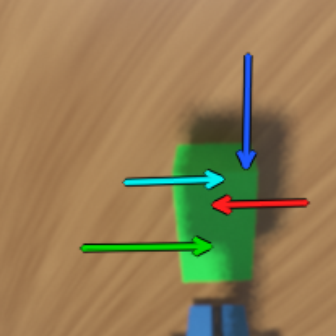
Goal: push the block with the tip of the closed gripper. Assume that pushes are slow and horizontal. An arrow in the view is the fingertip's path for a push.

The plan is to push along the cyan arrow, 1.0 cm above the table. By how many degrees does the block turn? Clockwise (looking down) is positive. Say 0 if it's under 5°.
44

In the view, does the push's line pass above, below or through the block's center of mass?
Above it

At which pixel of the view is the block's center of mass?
(215, 214)

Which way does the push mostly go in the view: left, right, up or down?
right

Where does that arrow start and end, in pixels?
From (126, 182) to (220, 179)
